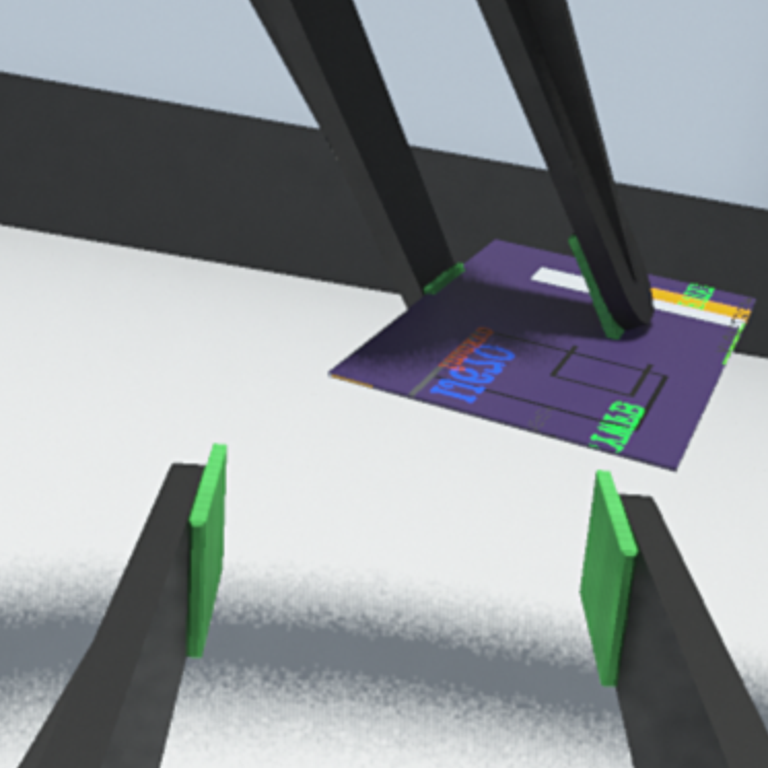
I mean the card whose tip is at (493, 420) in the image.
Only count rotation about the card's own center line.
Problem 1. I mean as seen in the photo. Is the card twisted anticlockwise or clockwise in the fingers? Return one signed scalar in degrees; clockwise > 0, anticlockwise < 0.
32
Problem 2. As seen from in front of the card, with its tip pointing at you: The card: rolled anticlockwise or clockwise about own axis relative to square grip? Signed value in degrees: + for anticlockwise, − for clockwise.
-32
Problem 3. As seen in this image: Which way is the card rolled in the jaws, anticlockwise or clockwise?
clockwise
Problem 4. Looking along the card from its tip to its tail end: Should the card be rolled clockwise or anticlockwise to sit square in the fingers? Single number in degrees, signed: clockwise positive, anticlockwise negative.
-32
